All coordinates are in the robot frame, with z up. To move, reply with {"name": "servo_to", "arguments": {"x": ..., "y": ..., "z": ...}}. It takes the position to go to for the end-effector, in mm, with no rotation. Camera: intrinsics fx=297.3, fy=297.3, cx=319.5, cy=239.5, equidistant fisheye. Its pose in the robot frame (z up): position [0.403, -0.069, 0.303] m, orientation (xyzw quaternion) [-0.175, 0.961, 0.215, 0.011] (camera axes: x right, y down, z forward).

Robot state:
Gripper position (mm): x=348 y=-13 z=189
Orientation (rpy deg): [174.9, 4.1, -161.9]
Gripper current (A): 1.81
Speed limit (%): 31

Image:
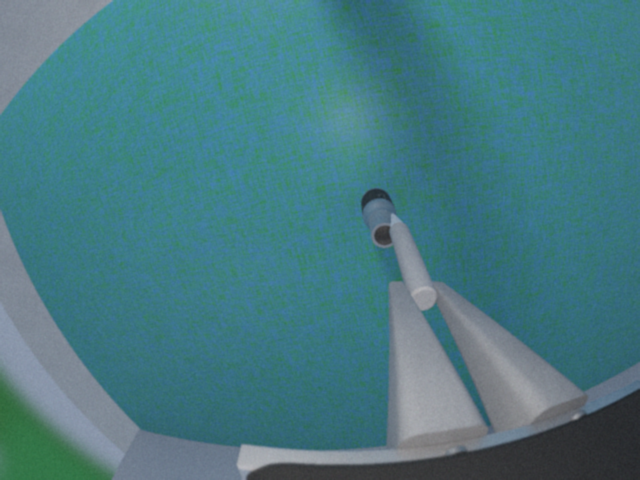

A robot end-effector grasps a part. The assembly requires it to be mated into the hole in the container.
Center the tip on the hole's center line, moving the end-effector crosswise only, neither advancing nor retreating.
{"name": "servo_to", "arguments": {"x": 344, "y": 7, "z": 189}}

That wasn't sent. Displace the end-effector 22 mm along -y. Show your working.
Now at x=348 y=-13 z=189
Move by x=0 y=-22 z=0
x: 348 + 0 = 348
y: -13 - 22 = -35
z: 189 + 0 = 189
So: {"name": "servo_to", "arguments": {"x": 348, "y": -35, "z": 189}}

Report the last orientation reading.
[174.9, 4.1, -161.9]
